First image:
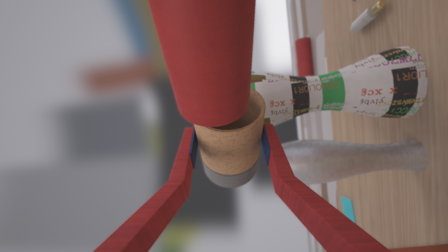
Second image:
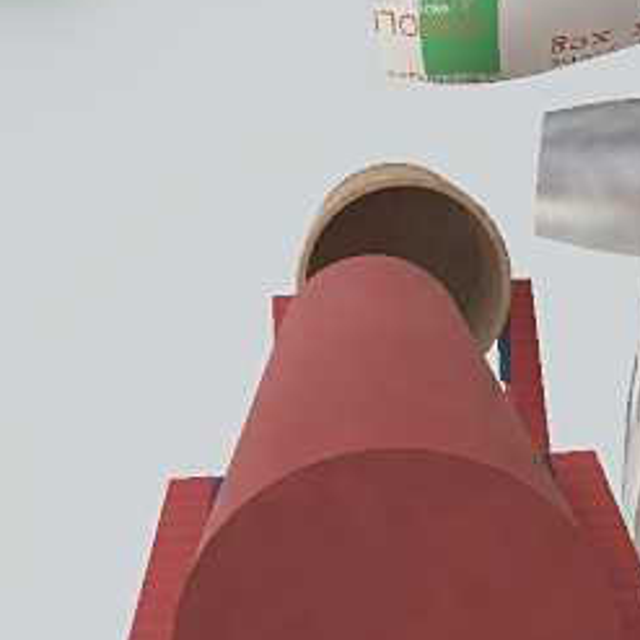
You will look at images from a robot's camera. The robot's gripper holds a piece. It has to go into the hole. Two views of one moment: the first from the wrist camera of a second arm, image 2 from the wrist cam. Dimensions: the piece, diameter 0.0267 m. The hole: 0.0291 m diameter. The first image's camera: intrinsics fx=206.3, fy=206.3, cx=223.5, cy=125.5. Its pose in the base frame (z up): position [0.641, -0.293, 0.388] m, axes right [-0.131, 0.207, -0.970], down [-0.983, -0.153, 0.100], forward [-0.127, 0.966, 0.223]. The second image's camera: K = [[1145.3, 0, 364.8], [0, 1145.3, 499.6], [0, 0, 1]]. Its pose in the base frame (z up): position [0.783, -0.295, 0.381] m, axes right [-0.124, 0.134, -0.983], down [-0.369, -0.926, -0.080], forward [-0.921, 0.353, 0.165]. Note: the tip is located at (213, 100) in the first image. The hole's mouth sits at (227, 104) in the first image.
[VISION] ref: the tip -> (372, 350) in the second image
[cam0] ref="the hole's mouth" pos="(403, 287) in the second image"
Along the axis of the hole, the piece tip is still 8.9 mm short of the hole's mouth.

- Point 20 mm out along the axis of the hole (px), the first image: (226, 62)
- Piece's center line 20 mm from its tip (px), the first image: (208, 50)
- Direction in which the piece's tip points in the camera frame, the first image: [0.04, 0.67, 0.74]
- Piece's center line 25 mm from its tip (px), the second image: (375, 389)
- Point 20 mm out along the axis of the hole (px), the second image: (409, 308)
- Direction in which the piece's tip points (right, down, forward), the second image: [-0.01, -0.31, 0.95]
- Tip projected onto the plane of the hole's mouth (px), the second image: (371, 339)
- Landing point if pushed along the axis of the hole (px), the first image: (215, 117)
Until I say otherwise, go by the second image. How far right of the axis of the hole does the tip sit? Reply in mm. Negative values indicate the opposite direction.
-5
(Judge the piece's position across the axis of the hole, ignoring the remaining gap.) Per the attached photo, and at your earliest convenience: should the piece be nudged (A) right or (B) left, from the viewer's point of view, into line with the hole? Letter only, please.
A
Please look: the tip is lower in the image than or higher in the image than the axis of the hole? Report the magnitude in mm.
8 mm lower
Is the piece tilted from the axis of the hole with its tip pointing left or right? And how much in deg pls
0°
